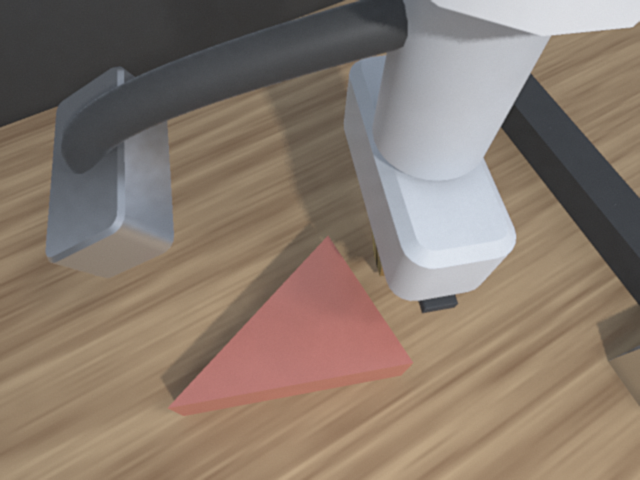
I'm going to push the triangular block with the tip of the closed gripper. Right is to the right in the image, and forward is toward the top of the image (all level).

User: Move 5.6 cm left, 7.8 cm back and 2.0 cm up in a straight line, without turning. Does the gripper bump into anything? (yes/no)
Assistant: yes
